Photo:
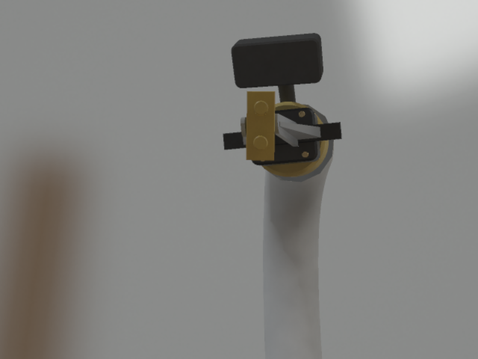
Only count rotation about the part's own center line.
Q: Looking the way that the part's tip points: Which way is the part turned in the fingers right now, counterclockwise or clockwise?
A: counterclockwise
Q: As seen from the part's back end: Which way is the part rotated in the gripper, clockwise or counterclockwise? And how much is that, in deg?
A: counterclockwise, 6°
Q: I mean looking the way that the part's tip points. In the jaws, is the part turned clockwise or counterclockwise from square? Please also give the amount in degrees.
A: counterclockwise, 6°
